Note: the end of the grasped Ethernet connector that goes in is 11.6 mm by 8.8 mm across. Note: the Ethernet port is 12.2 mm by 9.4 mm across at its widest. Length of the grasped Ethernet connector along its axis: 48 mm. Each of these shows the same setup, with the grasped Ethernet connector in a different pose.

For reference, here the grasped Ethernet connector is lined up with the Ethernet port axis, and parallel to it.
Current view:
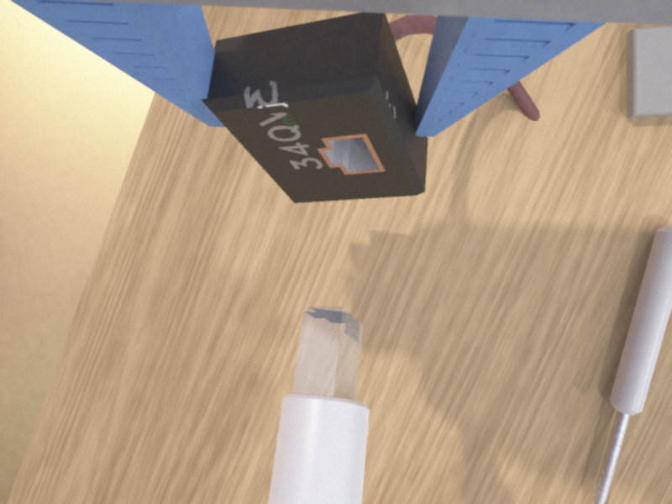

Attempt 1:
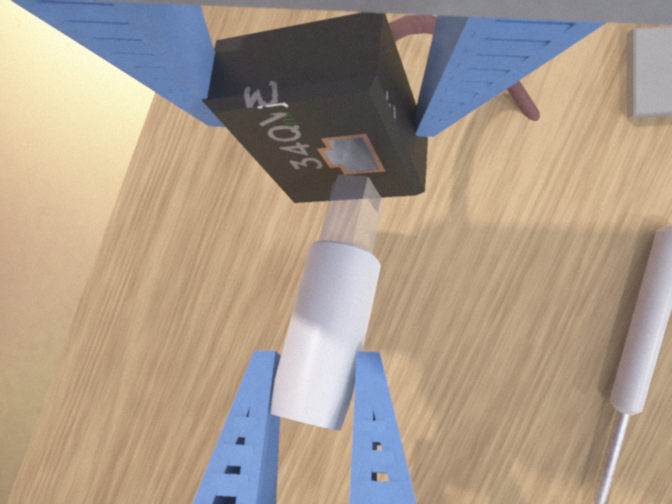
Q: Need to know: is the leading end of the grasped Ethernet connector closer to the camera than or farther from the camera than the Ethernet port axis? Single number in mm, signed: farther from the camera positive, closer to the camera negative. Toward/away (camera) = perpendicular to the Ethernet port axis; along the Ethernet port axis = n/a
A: 6.1
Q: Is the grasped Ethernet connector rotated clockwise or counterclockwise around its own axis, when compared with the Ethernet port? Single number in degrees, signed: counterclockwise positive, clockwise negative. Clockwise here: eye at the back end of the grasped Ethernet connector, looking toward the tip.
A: 0
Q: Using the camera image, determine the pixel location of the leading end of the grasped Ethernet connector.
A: (361, 187)
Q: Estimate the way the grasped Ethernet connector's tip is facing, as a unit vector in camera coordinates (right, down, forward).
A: [0.23, -0.93, 0.29]
